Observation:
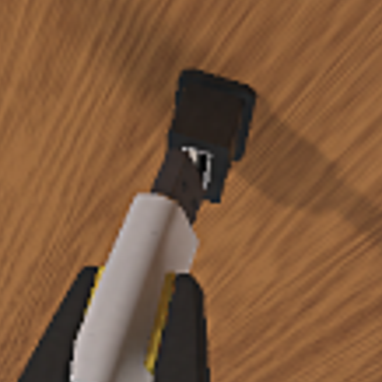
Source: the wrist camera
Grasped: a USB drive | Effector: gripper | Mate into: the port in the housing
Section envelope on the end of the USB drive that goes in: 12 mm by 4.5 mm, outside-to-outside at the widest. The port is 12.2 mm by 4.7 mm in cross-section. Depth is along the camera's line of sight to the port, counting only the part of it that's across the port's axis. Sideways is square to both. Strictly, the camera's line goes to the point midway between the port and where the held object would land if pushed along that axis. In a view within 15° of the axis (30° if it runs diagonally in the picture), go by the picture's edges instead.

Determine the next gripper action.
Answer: Tilt the USB drive's rear end 3° right, pivoting on its tip. Roll it 22° clockwise, as seen from its rear end. Move the USB drive 1.2 mm right and 4.8 mm farther from the camera. Then push it straight in.
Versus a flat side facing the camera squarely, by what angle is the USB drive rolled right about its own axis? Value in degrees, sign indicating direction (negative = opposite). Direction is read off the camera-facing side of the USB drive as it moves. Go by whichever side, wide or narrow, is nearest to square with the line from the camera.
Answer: -30
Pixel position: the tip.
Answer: [187, 169]
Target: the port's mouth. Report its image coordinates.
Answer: [194, 169]
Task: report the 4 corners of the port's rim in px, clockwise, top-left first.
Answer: [185, 147], [208, 155], [203, 189], [181, 183]
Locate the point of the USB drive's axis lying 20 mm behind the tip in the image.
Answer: [153, 256]
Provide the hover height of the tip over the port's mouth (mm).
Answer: 3.8
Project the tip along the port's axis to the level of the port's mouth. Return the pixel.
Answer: [193, 154]
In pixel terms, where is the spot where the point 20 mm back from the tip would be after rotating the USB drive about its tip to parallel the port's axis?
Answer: [158, 257]
